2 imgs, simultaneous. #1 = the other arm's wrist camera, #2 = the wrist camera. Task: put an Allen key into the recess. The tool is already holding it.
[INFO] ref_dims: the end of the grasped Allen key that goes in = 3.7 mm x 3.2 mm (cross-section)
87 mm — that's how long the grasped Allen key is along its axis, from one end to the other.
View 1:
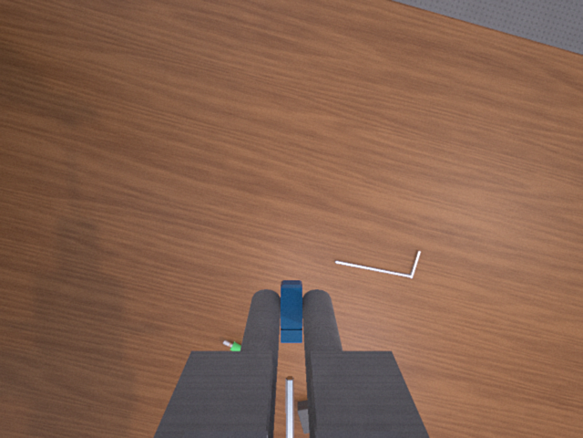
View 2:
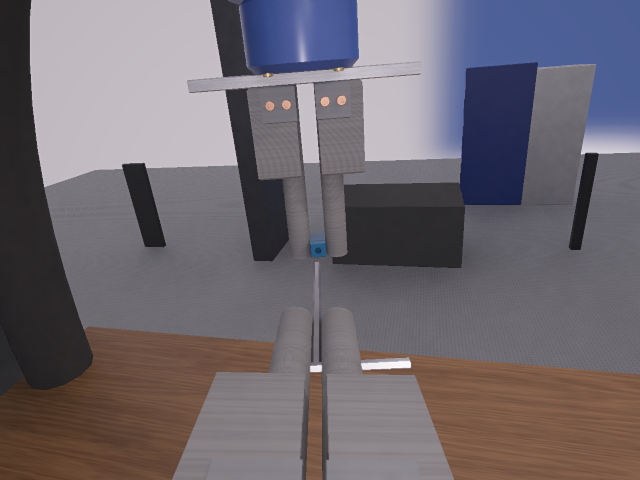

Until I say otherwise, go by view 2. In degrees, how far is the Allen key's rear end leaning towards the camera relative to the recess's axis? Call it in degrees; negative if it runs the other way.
-3

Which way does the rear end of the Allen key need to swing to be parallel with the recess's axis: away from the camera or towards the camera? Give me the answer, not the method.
Towards

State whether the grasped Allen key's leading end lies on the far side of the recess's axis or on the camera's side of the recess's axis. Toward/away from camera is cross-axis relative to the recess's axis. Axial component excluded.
Far side

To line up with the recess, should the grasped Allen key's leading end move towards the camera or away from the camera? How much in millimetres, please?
Towards, 2 mm

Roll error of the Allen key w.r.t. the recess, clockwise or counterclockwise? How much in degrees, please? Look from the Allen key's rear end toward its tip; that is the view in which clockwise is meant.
Hard to tell from this view: somewhere between 13 degrees clockwise and 25 degrees counterclockwise. I'd look again from closer, or from another side.

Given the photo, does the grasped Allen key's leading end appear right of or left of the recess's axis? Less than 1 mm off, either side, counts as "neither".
neither
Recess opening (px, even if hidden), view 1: [291, 338]
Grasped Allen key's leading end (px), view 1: [290, 377]
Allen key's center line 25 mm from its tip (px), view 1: [290, 429]
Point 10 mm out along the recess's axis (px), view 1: [291, 361]
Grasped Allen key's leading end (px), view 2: [317, 264]
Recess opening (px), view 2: [318, 250]
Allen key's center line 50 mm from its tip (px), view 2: [316, 313]
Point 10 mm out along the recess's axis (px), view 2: [318, 256]
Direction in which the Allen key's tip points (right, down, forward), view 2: [0.00, -0.33, 0.94]
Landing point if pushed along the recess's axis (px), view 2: [317, 253]
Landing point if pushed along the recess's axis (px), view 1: [290, 336]

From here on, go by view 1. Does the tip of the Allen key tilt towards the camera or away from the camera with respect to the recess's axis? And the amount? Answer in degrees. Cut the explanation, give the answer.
Towards, 3 degrees

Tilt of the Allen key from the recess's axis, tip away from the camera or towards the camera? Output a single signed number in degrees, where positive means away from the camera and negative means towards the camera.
-3
